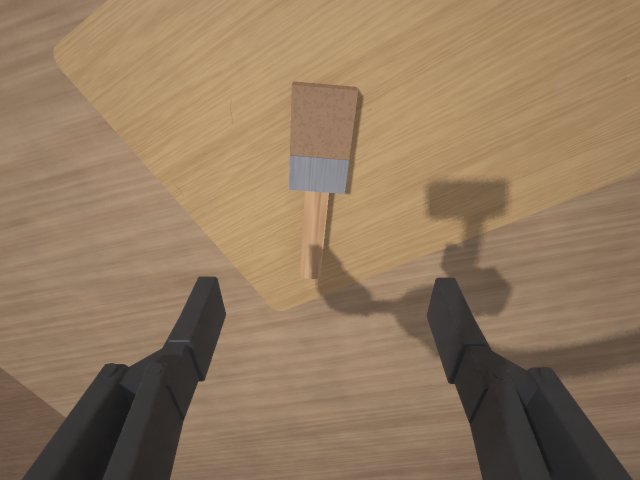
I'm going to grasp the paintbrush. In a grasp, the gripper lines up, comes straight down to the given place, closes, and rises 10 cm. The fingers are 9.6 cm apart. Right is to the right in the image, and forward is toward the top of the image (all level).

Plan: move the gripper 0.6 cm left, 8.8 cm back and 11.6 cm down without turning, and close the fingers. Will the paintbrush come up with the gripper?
Yes.
